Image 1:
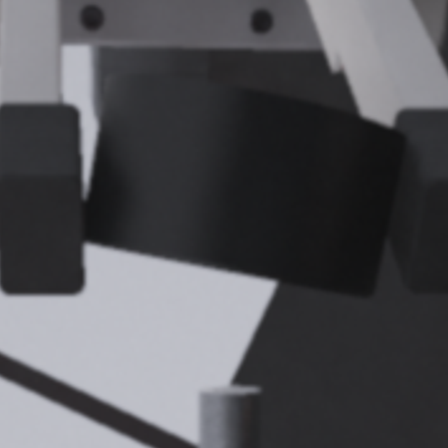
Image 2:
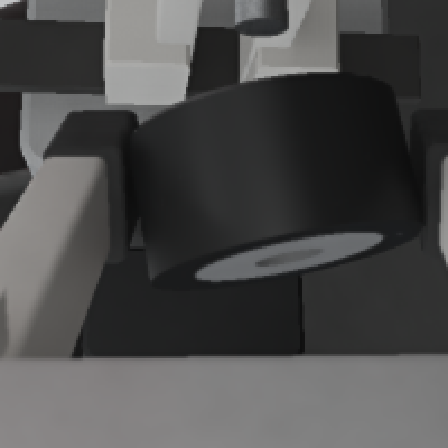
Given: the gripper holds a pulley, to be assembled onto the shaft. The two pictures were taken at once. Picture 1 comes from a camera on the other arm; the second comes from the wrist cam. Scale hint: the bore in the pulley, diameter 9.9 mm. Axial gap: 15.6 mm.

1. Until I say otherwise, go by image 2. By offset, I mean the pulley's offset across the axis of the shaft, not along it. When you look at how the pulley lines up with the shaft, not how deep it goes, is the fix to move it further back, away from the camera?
Yes

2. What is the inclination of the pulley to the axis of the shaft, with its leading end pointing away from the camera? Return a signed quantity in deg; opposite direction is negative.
0
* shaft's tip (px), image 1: [229, 389]
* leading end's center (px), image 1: [226, 271]
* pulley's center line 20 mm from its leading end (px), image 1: [255, 119]
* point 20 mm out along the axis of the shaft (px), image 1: [229, 237]
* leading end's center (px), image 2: [261, 118]
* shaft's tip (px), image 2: [261, 27]
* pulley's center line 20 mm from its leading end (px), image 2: [288, 250]
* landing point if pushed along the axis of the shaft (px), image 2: [261, 19]
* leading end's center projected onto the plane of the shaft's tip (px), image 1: [226, 387]

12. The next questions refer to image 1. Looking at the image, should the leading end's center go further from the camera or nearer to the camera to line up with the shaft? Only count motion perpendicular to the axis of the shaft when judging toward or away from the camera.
nearer

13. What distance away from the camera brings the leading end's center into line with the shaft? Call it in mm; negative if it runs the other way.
-3
